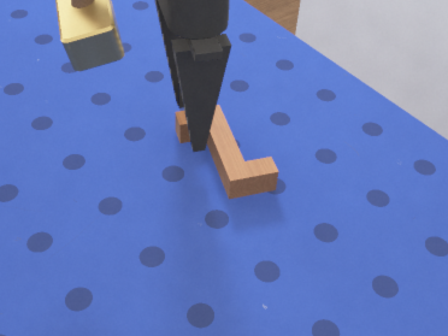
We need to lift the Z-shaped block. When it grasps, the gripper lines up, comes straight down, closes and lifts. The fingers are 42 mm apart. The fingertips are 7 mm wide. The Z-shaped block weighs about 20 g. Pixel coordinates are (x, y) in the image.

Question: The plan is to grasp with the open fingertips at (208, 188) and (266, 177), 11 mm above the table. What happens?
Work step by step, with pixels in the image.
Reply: Way in: a finger hits the Z-shaped block at (269, 172).
Answer: A finger hits the Z-shaped block on the way in.
